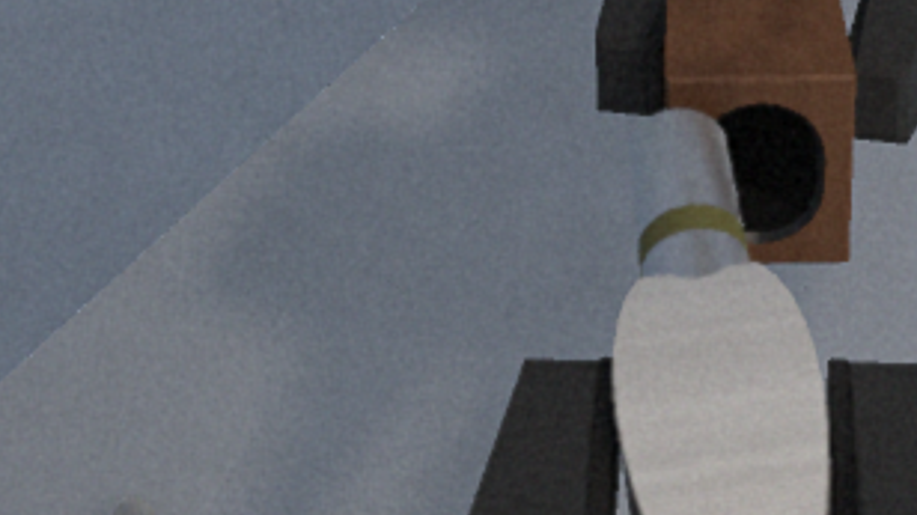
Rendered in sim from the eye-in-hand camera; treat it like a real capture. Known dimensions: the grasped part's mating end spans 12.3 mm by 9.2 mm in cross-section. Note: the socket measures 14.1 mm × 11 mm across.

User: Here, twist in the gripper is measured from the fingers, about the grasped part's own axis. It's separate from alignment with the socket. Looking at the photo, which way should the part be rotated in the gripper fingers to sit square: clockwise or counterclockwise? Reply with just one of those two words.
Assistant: clockwise
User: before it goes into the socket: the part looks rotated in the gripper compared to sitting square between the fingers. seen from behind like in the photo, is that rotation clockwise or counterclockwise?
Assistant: counterclockwise
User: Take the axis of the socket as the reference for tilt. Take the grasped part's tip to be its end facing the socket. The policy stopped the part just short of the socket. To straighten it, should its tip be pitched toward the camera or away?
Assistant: Its tip should be pitched away from the camera.
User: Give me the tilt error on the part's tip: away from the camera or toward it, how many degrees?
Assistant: Toward the camera, 10.2°
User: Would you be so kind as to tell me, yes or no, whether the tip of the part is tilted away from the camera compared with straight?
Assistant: No
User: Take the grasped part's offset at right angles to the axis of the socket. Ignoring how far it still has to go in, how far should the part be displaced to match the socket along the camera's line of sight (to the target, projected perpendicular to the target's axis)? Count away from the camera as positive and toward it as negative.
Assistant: +3.5 mm
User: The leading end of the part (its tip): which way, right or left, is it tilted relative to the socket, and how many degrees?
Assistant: Left, 5.4°
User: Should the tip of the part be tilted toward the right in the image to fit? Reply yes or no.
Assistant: yes
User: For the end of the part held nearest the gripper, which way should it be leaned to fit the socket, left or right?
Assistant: left
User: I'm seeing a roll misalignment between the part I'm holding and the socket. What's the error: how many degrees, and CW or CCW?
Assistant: 4.0° CCW
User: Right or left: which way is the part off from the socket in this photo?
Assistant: It's off to the left.
